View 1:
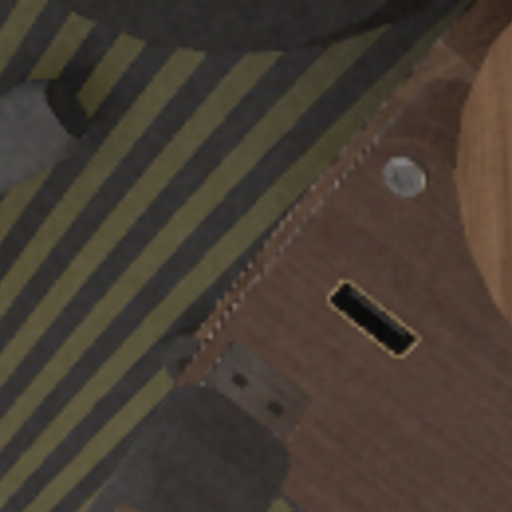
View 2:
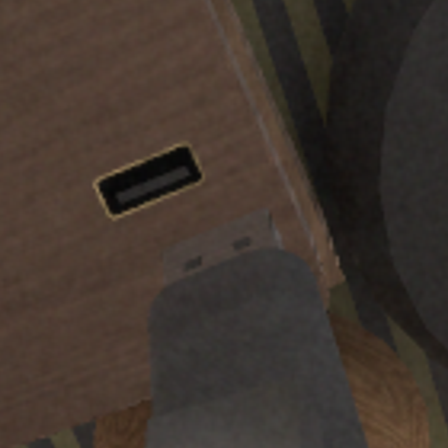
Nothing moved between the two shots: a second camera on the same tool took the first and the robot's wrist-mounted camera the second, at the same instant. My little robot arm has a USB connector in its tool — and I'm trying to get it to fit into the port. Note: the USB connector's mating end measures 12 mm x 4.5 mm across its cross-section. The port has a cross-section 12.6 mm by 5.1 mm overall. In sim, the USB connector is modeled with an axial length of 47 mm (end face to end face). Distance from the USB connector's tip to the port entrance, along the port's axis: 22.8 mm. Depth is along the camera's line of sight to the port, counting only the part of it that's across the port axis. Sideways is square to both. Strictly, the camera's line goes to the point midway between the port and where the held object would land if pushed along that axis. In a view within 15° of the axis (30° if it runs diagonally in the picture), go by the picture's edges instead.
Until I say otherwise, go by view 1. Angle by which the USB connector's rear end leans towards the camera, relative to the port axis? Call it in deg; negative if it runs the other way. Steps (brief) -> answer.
Tip at (265, 378)
20 mm back along its center line: (201, 478)
If it were straight, that would be at (190, 490)
The difference has a component of 14.8 px closer to the camera
At about 5.33 px/mm, that's 14.8 / 5.33 = 2.8 mm
Its rear end leans asin(2.8 / 20) = 8° that way, so its tip points farther from the camera
So: 8
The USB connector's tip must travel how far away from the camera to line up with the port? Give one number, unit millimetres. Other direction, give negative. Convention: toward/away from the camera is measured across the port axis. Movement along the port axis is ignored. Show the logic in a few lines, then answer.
View 1: tip at (265, 378), port at (372, 319)
View 2: tip at (221, 244), port at (149, 180)
Let g be the gap along the axis, d the offset away from view 1's camera, and s the offset to the right in view 1
s ≈ -7.4 mm
In view 1 it looks 12.9 mm out along the axis: 0.7 g + 0.72 d + 0.02 s = 12.9
In view 2 it looks 5.8 mm out along the axis: 0.31 g - 0.75 d + 0.58 s = 5.8
Solving: g = 22.8 mm, d = -4.0 mm
So: 4.0
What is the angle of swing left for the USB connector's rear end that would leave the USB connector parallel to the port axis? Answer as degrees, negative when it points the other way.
1
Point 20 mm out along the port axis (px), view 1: (313, 414)
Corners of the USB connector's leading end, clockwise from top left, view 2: (160, 249), (266, 205), (282, 239), (178, 282)
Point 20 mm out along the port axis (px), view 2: (142, 238)
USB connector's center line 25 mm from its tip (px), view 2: (246, 383)
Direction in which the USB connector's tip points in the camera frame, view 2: [-0.09, -0.33, 0.94]
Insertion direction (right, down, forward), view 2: [-0.03, -0.21, 0.98]
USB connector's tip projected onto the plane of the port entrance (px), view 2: (216, 177)
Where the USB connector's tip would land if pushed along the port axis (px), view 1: (338, 271)
